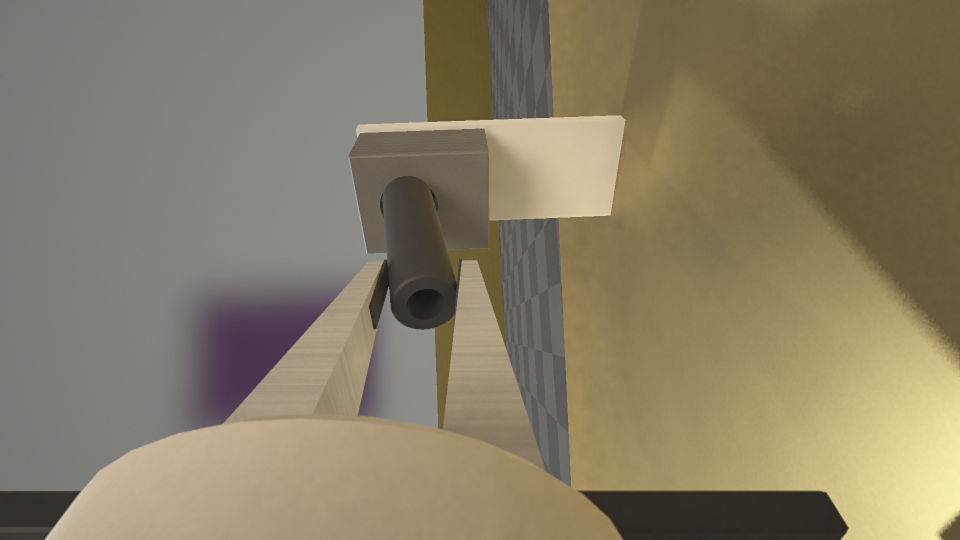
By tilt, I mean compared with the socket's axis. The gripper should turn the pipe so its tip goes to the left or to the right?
So the tip goes to the right.
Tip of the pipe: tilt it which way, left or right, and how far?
8.5° to the right
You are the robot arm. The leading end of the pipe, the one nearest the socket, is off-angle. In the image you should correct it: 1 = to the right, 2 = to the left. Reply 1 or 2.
1
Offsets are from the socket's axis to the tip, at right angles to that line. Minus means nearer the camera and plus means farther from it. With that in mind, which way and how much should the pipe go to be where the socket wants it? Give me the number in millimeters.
+5 mm
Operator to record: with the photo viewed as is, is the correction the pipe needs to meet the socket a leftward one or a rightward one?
Rightward
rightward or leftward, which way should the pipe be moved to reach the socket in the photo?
rightward
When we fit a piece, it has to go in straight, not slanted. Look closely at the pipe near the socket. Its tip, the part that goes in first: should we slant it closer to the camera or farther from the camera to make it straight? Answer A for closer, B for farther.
A
